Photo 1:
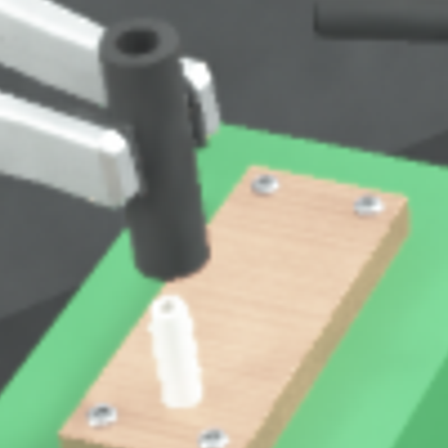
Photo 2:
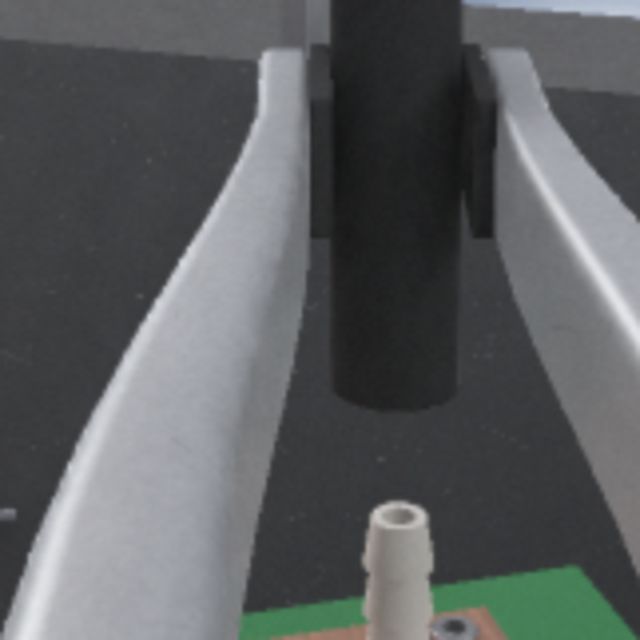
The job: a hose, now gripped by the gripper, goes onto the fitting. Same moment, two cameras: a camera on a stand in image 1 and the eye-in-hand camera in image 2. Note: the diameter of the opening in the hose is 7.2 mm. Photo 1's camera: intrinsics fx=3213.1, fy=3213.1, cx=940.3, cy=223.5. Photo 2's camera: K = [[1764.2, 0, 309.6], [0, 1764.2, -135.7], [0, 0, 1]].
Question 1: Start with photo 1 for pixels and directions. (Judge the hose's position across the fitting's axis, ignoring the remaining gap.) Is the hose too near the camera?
Yes
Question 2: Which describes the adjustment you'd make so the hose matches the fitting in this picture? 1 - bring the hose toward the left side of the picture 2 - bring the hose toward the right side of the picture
1
